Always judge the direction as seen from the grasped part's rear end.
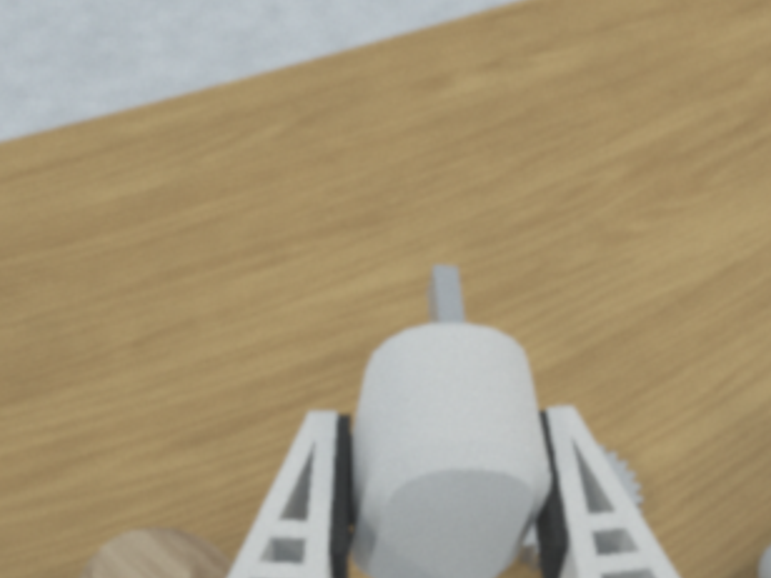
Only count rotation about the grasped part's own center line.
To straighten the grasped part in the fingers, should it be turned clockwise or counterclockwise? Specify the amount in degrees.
9.1° counterclockwise
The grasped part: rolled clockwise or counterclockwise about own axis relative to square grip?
clockwise
